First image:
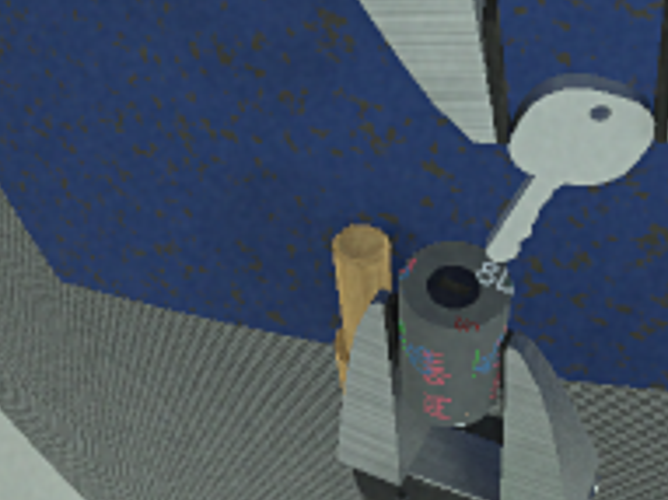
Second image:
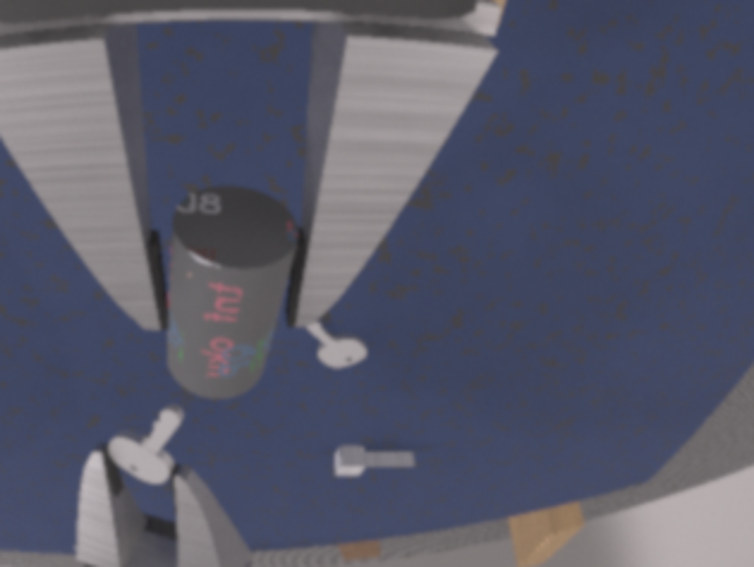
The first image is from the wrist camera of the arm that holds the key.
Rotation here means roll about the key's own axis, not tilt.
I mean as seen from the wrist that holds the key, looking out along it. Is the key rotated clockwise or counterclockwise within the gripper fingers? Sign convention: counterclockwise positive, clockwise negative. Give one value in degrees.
5.1
